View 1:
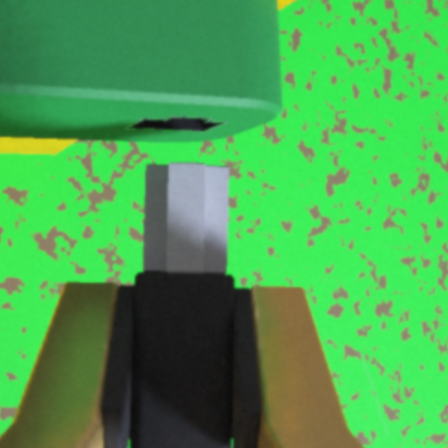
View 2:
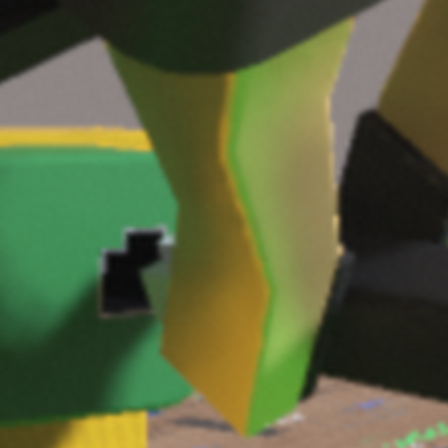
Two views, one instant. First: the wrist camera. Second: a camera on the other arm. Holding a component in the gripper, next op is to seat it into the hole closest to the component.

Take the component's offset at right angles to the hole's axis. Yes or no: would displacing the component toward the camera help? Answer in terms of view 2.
Yes

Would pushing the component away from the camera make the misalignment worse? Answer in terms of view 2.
Yes

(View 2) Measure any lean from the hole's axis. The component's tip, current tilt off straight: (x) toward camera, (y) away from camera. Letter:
y

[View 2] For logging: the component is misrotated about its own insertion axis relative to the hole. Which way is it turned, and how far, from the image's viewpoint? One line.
counterclockwise 23 degrees

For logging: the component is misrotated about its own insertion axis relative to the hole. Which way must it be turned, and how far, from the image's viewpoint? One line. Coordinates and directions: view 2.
clockwise 23 degrees

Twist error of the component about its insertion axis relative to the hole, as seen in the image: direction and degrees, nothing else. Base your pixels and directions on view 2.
counterclockwise 23°

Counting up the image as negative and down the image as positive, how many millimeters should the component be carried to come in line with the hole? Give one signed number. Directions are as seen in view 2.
+1.3 mm

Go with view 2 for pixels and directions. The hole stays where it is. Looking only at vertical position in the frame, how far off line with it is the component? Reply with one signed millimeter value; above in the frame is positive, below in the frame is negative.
+1.3 mm

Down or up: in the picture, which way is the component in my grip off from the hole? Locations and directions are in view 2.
up
